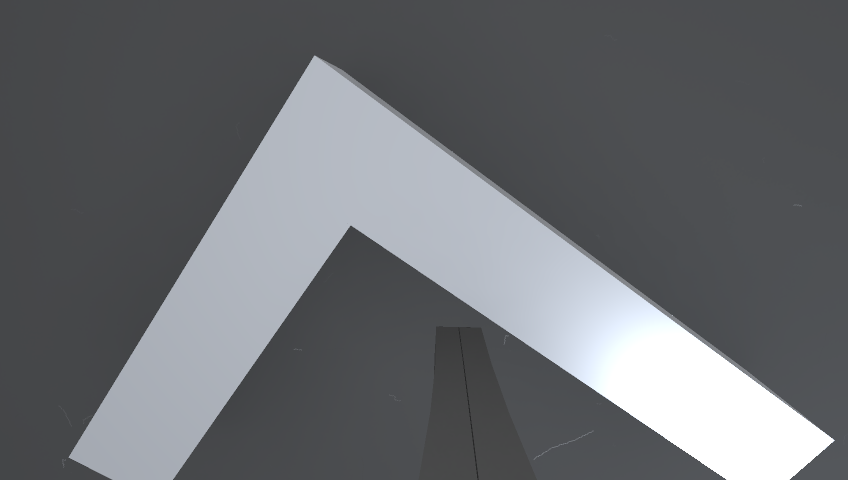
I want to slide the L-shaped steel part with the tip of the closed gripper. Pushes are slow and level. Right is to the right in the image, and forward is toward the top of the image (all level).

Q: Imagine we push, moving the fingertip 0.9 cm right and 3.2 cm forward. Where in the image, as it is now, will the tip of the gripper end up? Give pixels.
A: (500, 206)

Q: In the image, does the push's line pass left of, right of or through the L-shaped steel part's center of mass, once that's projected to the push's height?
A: Right of it

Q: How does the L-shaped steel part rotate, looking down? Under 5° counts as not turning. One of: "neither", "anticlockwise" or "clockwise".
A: anticlockwise
